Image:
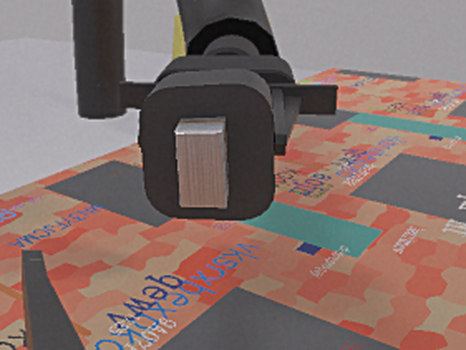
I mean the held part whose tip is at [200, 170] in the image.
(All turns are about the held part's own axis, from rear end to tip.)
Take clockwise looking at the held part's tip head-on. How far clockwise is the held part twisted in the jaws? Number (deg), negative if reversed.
-5
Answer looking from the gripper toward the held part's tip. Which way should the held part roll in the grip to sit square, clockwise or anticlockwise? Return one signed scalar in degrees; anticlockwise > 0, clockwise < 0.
5
